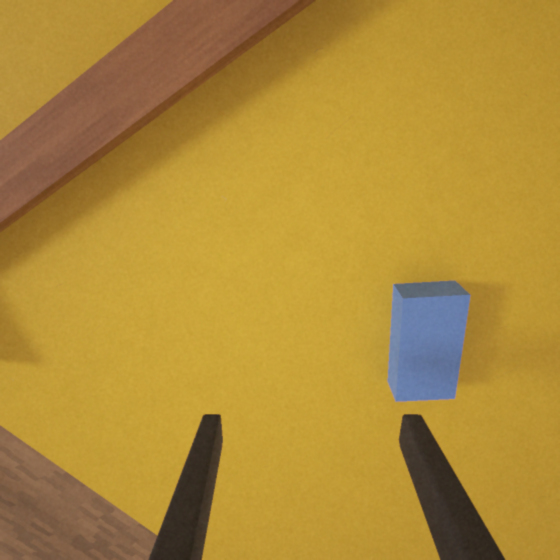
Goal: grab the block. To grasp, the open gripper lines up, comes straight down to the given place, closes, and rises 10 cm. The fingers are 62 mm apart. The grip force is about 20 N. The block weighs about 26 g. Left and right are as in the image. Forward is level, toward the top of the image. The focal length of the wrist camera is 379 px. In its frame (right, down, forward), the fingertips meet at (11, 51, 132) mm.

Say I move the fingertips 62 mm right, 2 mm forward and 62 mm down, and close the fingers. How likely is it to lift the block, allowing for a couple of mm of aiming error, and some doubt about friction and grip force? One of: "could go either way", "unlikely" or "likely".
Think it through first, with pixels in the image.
Open fingertips: (364, 331) and (489, 331)
Their height above the table: 7 mm
Way in: clear.
The fingers overlap it by 9 mm from their tips.
Width at the pads: 30 mm
Once gripped, the pads press on it head-on.
Weight: about 26 g
Center of mass: (424, 342), 6 mm horizontally from the middle of where it's gripped
The pads can hold that.
Answer: likely

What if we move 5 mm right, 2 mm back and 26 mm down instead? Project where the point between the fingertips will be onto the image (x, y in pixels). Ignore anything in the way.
(317, 384)

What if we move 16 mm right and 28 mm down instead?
(345, 376)

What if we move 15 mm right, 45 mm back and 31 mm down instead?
(334, 451)

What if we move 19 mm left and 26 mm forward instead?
(253, 365)

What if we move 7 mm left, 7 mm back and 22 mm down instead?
(289, 400)

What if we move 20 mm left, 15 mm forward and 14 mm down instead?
(256, 367)

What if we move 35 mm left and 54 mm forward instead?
(196, 285)
